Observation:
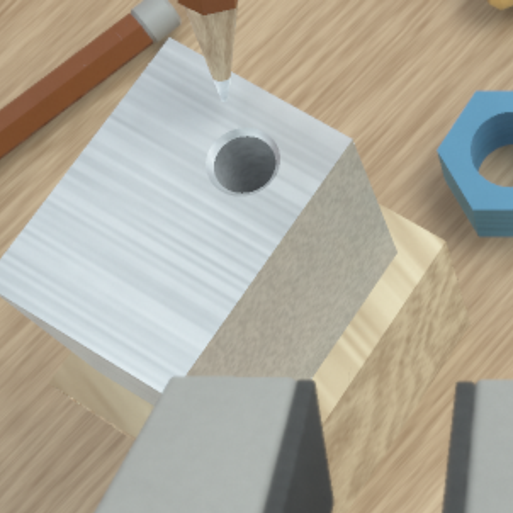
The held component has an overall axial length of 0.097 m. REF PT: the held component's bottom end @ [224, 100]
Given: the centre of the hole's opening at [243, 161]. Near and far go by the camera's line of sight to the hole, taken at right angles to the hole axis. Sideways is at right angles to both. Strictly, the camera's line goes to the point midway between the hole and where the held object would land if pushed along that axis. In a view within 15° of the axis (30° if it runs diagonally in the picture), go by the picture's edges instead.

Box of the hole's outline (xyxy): [212, 133, 274, 190]
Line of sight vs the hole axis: 31 degrees
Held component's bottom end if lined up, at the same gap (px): [236, 150]
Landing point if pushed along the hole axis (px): [231, 112]
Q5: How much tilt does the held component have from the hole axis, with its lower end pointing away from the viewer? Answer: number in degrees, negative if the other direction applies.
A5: -16
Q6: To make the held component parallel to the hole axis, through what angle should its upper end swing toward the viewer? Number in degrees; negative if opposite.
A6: 16
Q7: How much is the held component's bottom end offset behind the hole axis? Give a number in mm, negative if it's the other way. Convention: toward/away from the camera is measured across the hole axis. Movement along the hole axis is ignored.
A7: 9.4
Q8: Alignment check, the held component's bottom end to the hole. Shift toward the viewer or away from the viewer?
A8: Toward
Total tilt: 23 degrees
